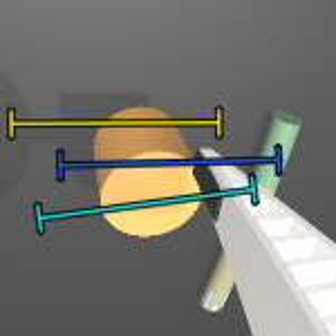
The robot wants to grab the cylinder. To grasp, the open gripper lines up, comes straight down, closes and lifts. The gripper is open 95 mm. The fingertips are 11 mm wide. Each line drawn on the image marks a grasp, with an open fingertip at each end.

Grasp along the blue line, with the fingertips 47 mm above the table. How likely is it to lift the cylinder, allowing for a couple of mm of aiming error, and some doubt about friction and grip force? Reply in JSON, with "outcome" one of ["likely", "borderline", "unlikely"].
{"outcome": "unlikely"}
